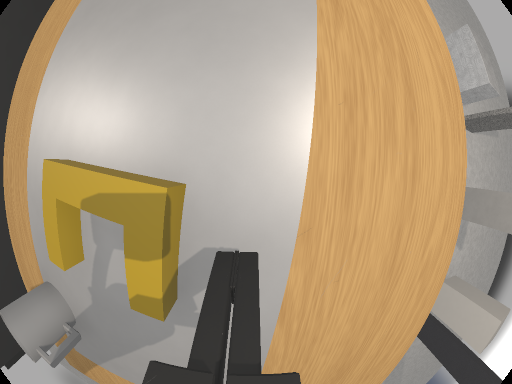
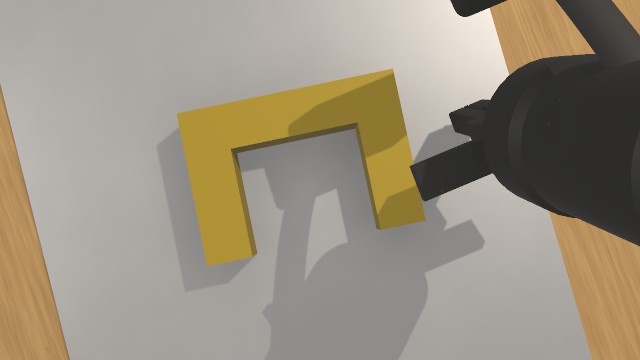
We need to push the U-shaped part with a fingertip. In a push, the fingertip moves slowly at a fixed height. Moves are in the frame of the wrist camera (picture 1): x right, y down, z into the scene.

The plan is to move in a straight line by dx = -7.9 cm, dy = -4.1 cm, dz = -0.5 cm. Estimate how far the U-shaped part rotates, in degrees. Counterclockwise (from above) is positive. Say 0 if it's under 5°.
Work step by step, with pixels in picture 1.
The push goes from (237, 259) to (117, 190).
In picture 1, it goes mostly left.
The center of mass is at (96, 218).
The push's line passes above the center of mass.
Pushing left, above the center of mass, turns it counterclockwise.
Answer: 16
